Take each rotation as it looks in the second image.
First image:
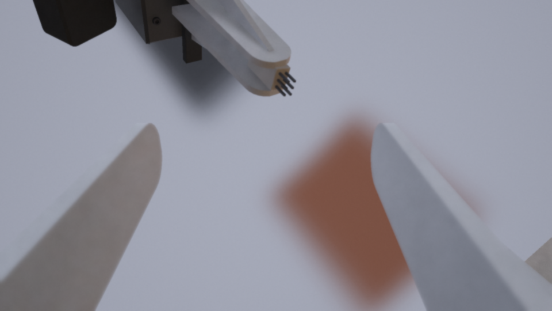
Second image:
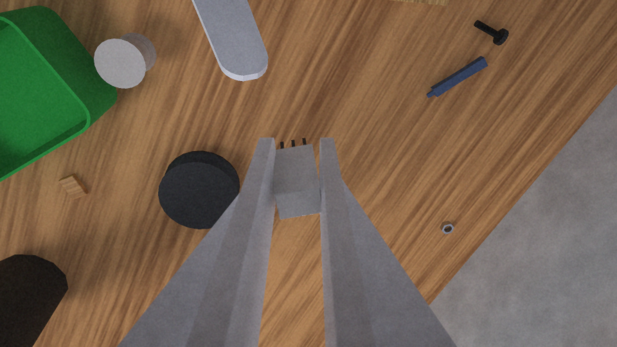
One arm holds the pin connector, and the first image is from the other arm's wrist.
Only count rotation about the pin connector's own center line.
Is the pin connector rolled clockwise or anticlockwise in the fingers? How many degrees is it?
8.5° anticlockwise
